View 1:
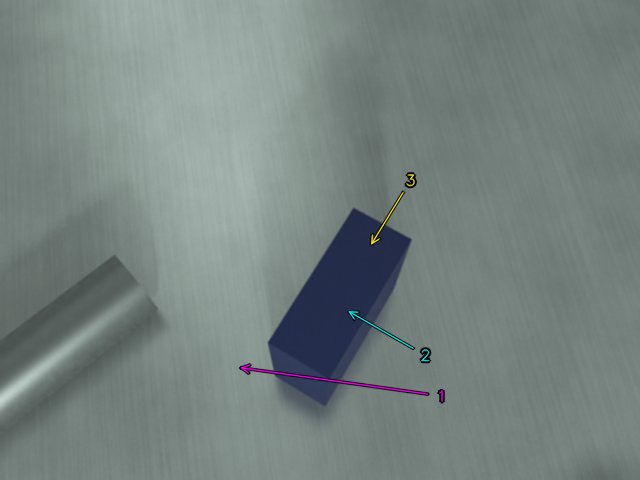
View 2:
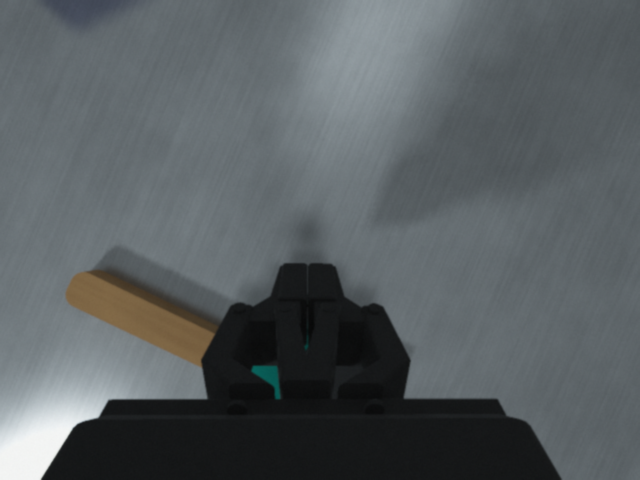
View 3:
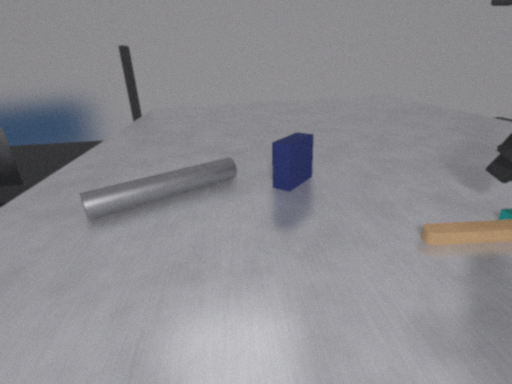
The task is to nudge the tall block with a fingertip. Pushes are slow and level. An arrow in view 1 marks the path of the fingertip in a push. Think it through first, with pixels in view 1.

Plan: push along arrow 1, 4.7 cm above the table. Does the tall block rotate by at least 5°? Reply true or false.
Center of mass: [338, 312]
Path: [427, 394] to [241, 367]
Looking along the push, its line passes 3.2 cm left of the center of mass.
Pushing on the left turns it clockwise.
Answer: true
